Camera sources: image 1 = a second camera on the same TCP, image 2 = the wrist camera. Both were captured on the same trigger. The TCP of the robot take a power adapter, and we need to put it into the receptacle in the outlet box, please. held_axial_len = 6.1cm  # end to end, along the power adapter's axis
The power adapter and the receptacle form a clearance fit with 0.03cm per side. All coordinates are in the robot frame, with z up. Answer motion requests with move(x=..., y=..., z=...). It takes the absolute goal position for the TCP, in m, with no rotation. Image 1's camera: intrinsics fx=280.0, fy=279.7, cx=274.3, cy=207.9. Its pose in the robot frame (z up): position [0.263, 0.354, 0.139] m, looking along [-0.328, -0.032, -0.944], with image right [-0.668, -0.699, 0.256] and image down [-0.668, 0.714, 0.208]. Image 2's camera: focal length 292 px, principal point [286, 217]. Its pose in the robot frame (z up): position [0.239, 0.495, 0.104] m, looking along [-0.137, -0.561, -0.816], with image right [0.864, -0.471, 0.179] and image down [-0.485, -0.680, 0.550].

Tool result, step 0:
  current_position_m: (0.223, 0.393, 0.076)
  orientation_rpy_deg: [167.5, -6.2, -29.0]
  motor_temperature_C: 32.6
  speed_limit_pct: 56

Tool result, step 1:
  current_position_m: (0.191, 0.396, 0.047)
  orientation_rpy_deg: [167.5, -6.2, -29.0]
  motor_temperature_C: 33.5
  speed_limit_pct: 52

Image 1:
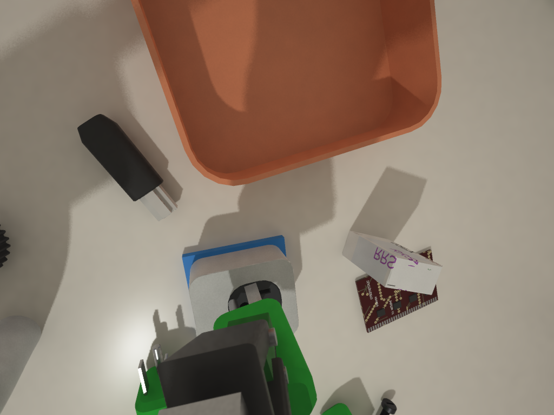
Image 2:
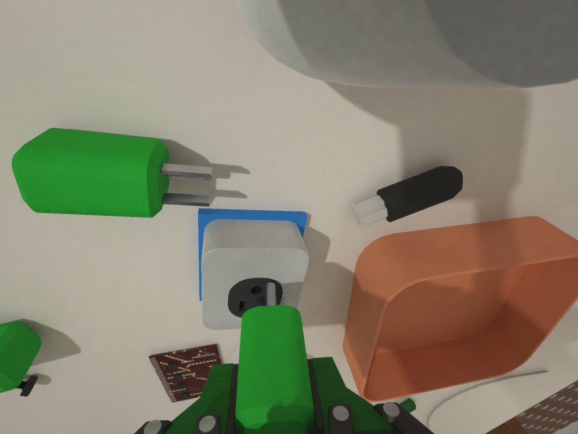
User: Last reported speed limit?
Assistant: 52%
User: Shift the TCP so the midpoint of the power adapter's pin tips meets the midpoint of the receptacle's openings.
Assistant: move(x=0.182, y=0.395, z=0.045)
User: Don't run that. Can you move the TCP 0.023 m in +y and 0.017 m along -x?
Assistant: move(x=0.174, y=0.419, z=0.047)
